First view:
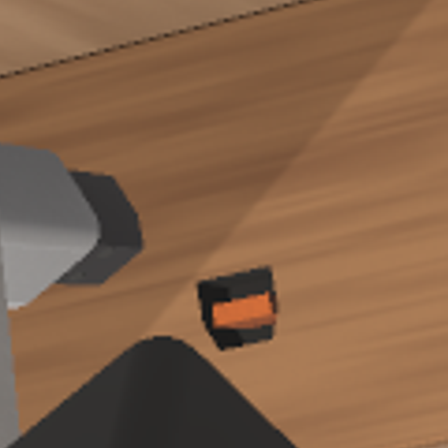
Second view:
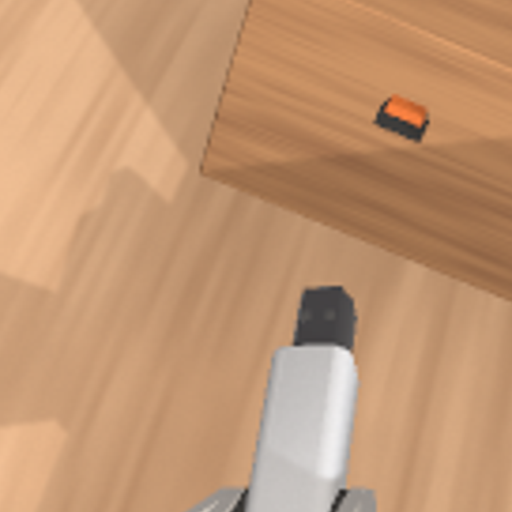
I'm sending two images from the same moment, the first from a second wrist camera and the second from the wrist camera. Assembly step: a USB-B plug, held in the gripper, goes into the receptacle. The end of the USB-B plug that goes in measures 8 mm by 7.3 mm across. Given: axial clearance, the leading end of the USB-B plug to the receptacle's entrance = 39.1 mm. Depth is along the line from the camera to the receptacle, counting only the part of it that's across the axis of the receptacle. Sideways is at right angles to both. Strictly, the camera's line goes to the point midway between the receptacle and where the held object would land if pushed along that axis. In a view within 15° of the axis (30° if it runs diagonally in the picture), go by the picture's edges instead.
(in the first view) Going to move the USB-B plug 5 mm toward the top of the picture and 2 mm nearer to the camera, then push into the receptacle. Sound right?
No. That move goes the wrong way. Swing the USB-B plug's tail end 3° toward the top of the picture and 9° nearer to the camera, pivoting on its leading end. Twist it 24° clockwise, as seen from its tail end. Shift the USB-B plug 5 mm toward the bottom of the picture and 2 mm nearer to the camera. Then slide it straight in.
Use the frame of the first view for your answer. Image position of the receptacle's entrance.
[239, 309]
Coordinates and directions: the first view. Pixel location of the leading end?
[102, 235]
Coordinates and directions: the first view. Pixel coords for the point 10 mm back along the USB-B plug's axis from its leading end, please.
[45, 229]
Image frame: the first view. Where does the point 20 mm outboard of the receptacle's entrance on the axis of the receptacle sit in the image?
[180, 301]
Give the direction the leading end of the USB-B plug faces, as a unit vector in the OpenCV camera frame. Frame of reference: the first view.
[0.38, 0.12, 0.92]
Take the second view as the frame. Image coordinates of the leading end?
[327, 302]
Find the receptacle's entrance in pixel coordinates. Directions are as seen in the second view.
[403, 117]
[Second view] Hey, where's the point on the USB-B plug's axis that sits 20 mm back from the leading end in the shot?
[309, 412]
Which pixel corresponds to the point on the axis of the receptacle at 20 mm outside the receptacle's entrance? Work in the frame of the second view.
[371, 195]
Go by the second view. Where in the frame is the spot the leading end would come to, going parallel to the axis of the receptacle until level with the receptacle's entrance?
[394, 139]
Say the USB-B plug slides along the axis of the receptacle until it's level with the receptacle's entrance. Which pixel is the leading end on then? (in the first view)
[230, 261]
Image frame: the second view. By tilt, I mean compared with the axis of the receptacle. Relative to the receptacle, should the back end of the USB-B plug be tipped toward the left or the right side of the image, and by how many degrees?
Toward the left side, 9 degrees
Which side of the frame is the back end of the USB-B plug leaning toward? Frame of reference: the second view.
Right
